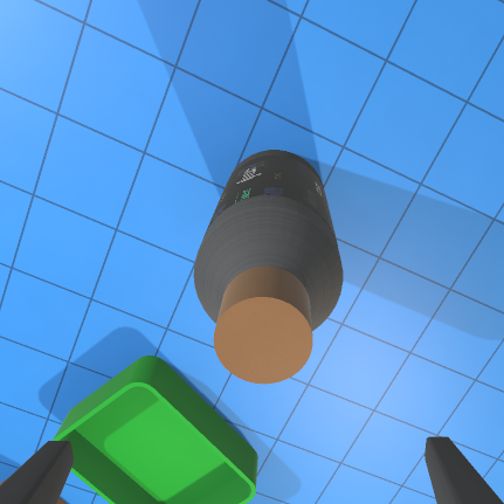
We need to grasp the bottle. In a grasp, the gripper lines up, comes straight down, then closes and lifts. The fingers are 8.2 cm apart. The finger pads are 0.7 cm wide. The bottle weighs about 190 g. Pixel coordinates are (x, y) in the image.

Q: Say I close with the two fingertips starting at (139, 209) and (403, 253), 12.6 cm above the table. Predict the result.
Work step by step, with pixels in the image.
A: Way in: clear.
Between the pads: nothing. They close 0.6 cm to the side of it.
Answer: The fingers miss it, and close on air.
